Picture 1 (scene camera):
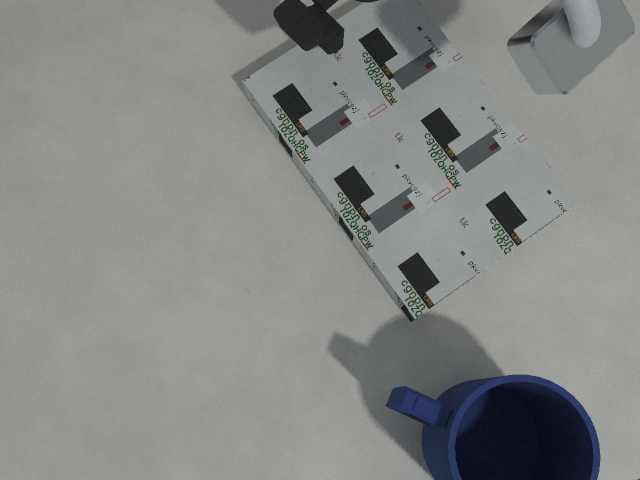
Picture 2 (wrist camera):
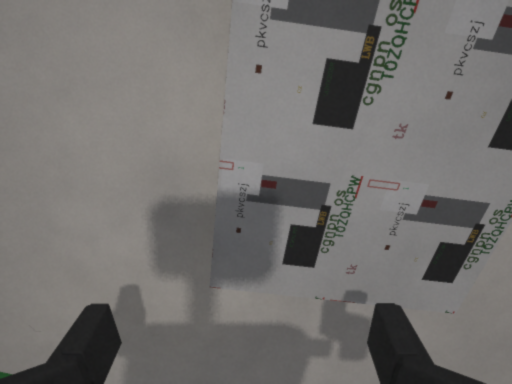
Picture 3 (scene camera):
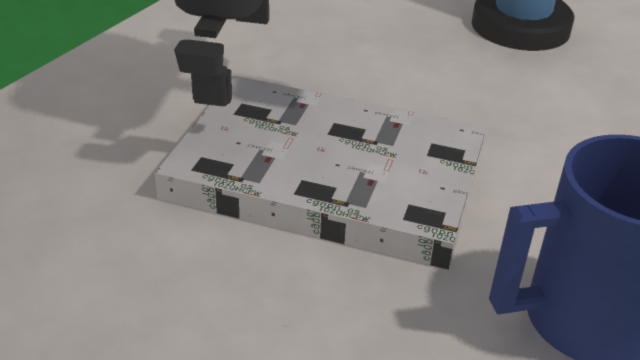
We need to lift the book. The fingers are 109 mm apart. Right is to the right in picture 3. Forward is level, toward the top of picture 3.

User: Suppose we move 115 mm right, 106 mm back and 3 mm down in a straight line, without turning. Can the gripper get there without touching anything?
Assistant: Yes
